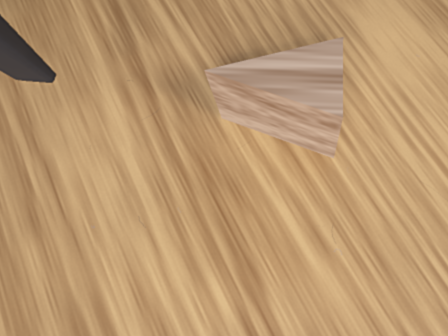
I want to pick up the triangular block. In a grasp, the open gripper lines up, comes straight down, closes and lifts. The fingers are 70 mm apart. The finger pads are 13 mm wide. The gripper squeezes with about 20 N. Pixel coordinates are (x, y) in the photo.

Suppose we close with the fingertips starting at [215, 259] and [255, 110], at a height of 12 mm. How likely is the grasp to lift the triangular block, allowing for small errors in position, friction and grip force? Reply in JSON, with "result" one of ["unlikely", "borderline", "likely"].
{"result": "unlikely"}
